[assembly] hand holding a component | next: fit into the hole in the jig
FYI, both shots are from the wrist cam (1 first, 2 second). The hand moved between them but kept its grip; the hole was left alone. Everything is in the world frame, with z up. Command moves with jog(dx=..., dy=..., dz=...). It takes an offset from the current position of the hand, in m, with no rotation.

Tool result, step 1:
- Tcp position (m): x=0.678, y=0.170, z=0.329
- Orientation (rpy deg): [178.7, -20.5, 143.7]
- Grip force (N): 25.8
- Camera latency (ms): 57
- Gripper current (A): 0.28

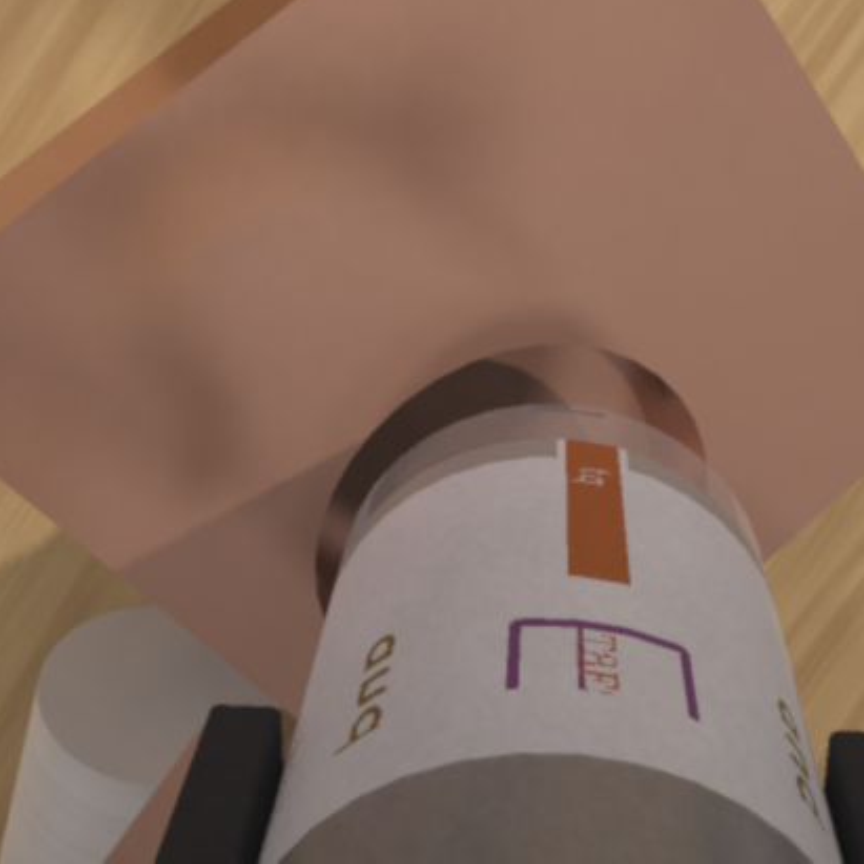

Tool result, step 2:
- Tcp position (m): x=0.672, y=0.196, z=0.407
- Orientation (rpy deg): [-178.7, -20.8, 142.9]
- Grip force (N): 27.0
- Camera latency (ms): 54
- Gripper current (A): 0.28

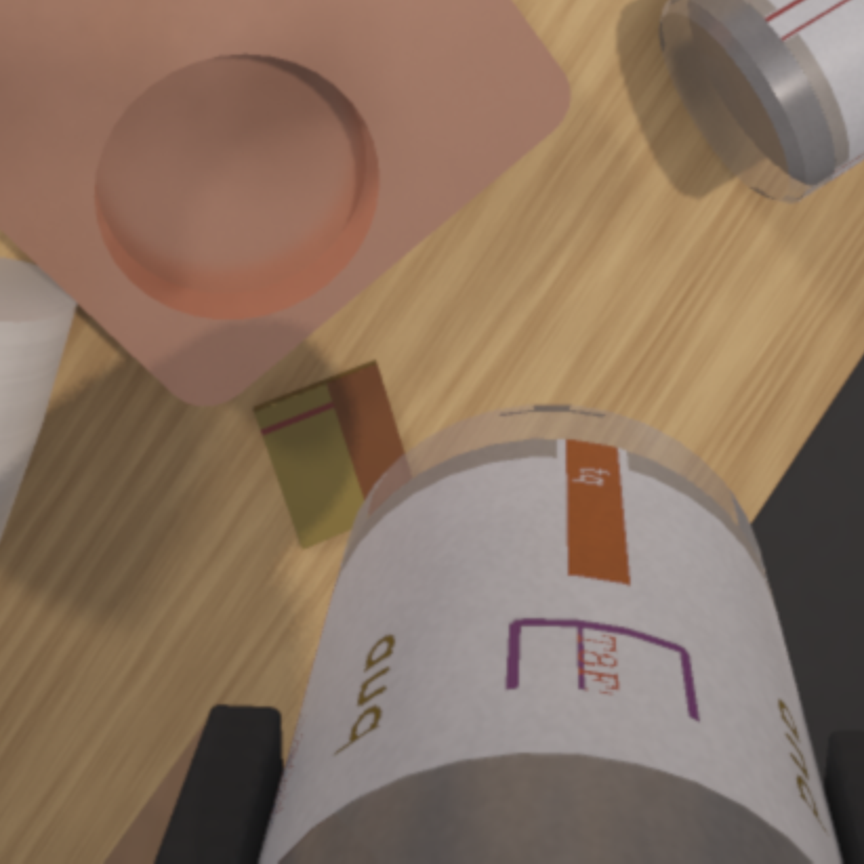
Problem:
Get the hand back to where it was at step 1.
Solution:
jog(dx=0.006, dy=-0.026, dz=-0.078)
